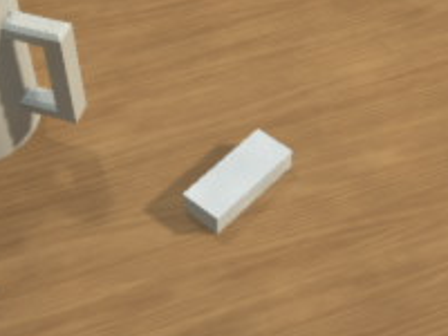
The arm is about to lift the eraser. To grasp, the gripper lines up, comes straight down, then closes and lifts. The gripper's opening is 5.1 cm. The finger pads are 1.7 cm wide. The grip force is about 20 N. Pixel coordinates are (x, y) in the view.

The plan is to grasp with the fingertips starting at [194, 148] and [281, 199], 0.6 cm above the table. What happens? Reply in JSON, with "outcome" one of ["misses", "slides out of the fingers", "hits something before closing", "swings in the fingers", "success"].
{"outcome": "success"}
